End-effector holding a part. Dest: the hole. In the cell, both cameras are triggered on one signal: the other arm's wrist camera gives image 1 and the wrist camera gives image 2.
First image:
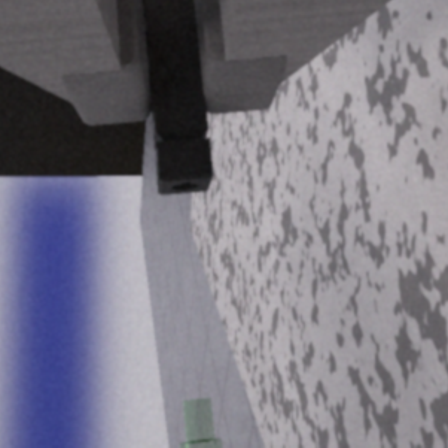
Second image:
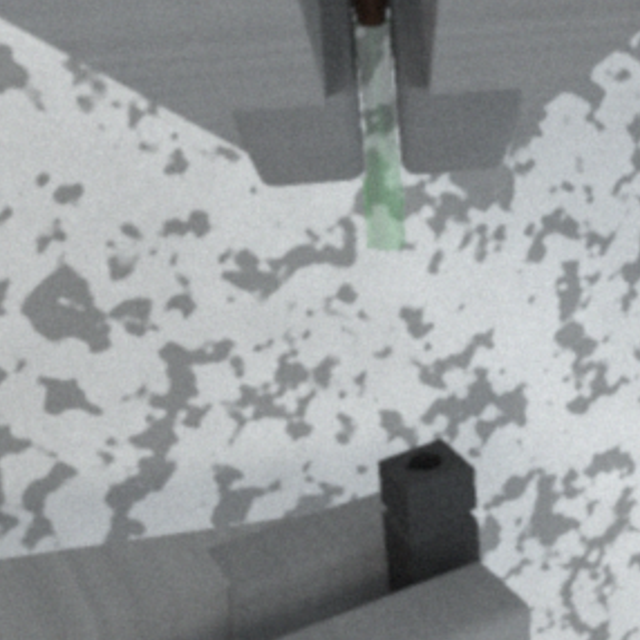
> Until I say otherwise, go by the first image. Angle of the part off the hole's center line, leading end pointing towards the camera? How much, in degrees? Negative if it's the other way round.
0

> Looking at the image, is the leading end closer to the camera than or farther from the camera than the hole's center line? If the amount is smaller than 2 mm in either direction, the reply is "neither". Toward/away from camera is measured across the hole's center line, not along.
Closer

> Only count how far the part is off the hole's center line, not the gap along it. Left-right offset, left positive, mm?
1 mm

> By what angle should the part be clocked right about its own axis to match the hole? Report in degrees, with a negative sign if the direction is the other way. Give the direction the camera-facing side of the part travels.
-25

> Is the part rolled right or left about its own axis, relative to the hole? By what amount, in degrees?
Right, 25 degrees
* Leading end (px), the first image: (197, 399)
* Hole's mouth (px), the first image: (185, 186)
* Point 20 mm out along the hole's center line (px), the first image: (199, 333)
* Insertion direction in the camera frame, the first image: [-0.09, -0.92, 0.37]
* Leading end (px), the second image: (389, 245)
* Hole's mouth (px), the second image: (425, 461)
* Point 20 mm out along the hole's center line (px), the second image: (413, 302)
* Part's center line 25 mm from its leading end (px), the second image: (371, 14)
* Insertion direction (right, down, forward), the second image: [0.06, 0.97, 0.25]
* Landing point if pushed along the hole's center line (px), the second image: (407, 475)
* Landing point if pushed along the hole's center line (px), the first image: (177, 182)
